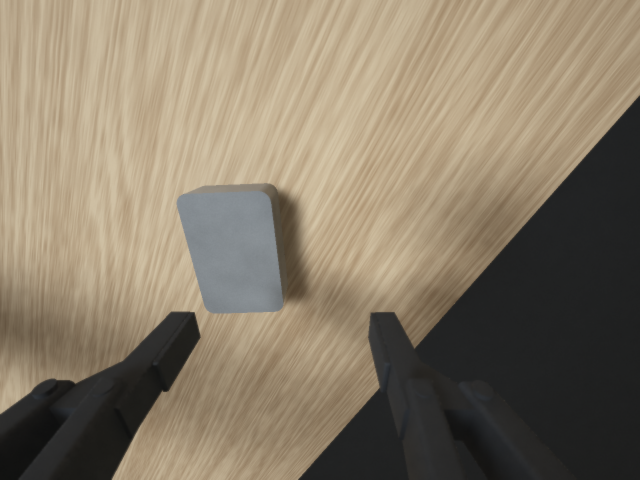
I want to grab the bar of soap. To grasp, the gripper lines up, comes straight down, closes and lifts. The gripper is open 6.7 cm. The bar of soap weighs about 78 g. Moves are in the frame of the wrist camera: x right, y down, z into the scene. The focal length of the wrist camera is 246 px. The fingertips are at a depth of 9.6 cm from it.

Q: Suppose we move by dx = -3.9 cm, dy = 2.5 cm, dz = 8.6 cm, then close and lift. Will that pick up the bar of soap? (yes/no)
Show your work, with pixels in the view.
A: Open fingertips: (202, 318) and (293, 318)
Their height above the table: 0.9 cm
Way in: clear.
Between the pads: nothing. They close 1.0 cm to the side of it.
Answer: no

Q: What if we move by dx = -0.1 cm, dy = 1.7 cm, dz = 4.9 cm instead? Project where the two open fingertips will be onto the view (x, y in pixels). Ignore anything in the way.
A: (238, 325) and (351, 325)

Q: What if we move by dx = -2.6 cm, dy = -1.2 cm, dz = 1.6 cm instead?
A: (160, 285) and (306, 285)

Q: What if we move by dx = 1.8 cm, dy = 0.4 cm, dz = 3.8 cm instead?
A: (264, 308) and (387, 308)

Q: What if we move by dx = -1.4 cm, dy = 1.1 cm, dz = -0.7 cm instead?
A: (149, 360) and (333, 360)
